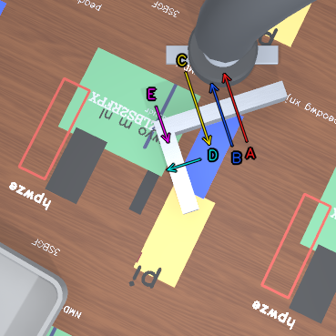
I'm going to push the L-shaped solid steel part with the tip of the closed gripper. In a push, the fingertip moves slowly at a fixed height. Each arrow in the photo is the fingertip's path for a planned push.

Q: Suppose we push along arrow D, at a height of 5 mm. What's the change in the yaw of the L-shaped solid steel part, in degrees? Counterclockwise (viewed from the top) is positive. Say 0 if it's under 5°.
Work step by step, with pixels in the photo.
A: The push goes from [200, 159] to [167, 169].
In the photo, it goes mostly left.
The center of mass is at [205, 134].
The push's line passes below the center of mass.
Pushing left, below the center of mass, turns it clockwise.
Answer: -10
